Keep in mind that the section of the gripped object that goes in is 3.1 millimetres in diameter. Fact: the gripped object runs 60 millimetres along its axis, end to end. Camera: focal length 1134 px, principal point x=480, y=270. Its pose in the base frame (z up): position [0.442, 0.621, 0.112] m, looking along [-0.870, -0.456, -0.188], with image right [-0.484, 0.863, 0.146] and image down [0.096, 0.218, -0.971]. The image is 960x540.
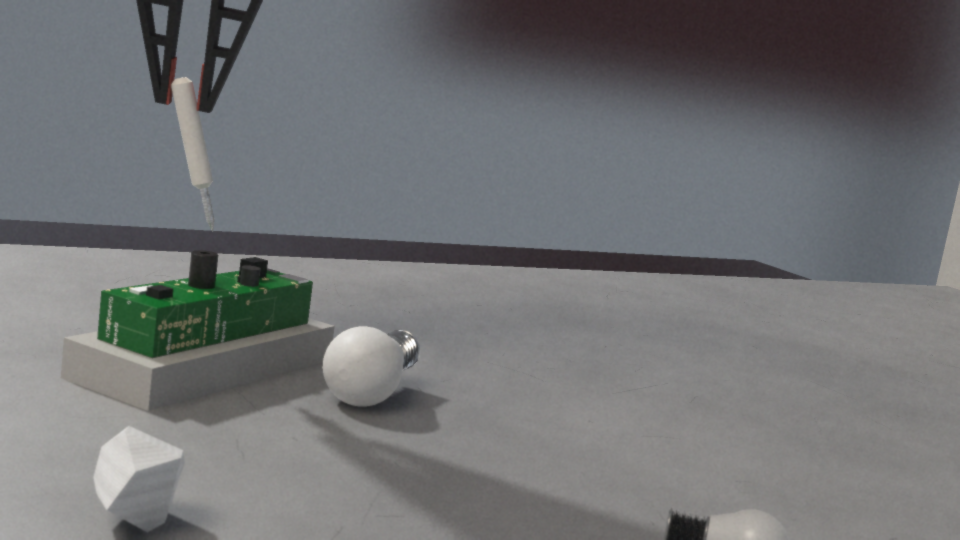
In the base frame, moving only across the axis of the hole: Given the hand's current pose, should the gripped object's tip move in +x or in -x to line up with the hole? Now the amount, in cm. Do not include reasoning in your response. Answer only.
+x, 0.18 cm

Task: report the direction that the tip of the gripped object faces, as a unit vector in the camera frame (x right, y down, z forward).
[0.15, 0.96, 0.23]

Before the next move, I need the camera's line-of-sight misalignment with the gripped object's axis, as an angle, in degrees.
81°

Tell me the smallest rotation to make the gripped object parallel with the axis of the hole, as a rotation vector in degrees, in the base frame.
[-14, -10, 0]

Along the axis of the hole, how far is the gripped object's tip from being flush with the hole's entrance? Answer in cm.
0.88 cm

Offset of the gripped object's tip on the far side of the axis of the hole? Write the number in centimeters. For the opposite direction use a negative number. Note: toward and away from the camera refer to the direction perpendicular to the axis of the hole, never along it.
0.04

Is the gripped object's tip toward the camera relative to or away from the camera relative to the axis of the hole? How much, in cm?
Away, 0.04 cm

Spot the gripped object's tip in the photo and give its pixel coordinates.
x=212, y=231

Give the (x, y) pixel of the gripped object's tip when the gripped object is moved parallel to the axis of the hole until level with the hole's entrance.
x=210, y=253

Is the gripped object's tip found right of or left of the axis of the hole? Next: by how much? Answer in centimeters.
Right, 0.22 cm

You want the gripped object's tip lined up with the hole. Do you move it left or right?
Left

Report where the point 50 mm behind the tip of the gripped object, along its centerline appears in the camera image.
x=186, y=104

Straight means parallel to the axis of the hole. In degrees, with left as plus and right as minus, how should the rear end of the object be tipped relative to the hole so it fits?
-17°

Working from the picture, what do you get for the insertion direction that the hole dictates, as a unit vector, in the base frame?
[0.00, 0.00, -1.00]

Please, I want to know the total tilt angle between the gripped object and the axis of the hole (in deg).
17°
